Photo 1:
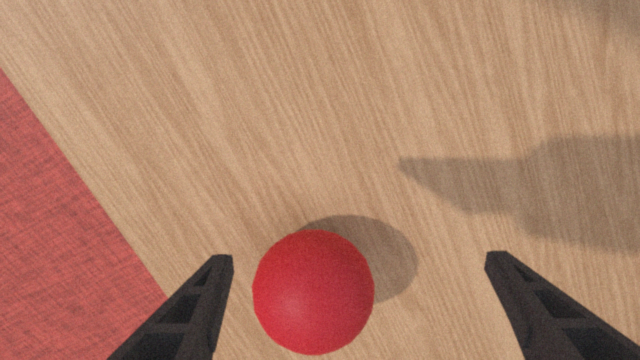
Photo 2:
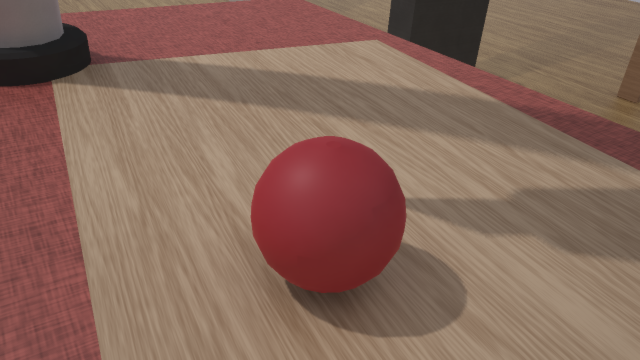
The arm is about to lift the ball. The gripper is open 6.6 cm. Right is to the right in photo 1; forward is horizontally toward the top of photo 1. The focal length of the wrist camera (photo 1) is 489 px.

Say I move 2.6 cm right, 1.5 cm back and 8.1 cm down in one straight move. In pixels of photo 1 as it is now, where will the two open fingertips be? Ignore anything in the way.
[326, 175] and [482, 173]

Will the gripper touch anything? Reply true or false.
false
